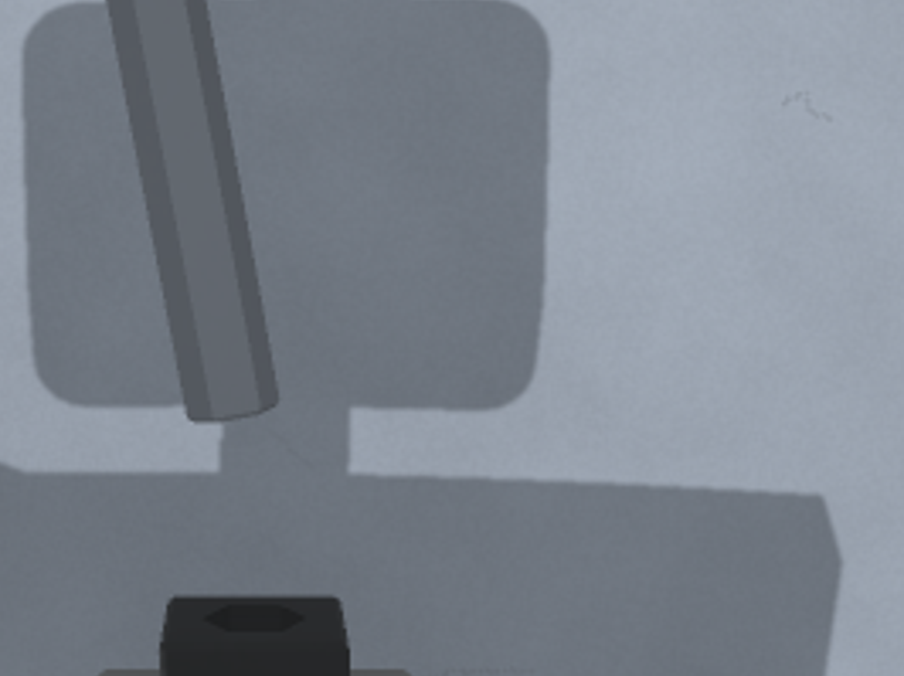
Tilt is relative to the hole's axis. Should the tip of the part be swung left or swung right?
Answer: It should be swung left.
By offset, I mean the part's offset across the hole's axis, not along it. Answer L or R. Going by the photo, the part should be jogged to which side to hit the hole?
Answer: R
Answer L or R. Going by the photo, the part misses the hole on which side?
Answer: L
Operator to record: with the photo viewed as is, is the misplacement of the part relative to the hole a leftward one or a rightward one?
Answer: Leftward
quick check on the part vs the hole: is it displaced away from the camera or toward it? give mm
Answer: away from the camera, 3.8 mm
